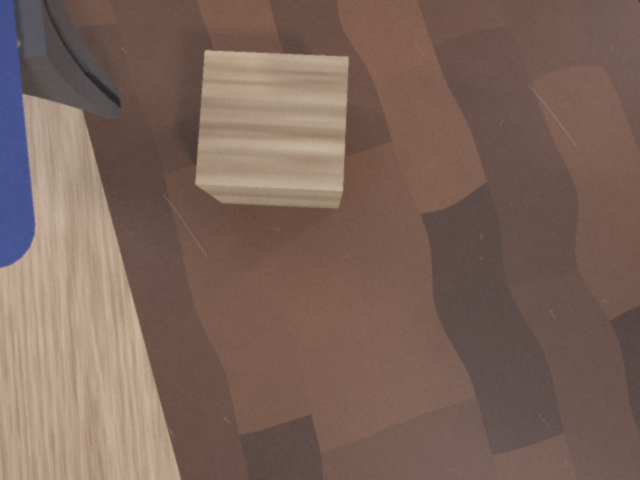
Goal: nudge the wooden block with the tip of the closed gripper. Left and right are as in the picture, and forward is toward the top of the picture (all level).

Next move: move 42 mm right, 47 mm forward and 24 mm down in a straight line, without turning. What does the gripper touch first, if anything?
Nothing
